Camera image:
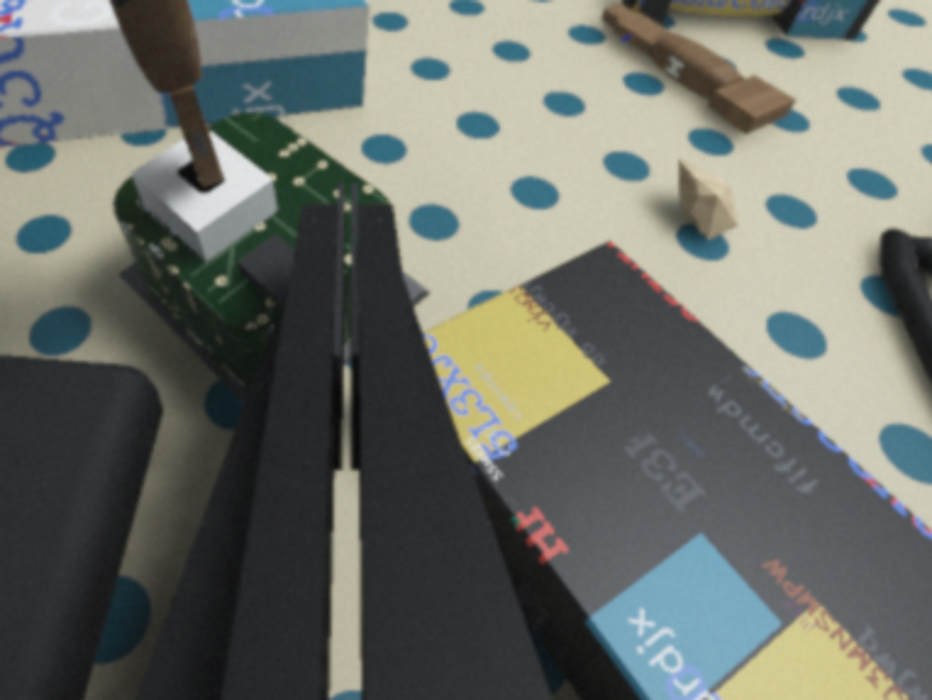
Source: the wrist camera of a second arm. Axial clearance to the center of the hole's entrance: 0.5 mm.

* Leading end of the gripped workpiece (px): (208, 169)
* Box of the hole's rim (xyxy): [175, 156, 226, 195]
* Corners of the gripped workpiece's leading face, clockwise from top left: (192, 159), (215, 151), (225, 180), (202, 188)
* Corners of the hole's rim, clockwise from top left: (175, 171), (198, 156), (226, 180), (203, 195)
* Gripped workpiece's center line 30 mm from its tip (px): (151, 8)
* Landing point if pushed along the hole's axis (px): (209, 172)
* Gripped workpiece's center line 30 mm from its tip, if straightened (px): (164, 1)
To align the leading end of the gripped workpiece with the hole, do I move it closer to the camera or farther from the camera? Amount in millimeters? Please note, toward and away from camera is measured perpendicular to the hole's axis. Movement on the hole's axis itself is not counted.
0 mm
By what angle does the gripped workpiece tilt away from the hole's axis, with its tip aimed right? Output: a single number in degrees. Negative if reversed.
3
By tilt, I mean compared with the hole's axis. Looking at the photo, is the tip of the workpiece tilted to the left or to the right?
To the right.
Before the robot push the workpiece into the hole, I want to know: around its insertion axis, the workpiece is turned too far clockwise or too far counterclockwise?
Too far clockwise
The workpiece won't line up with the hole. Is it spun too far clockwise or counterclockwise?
It's spun 23° too far clockwise.
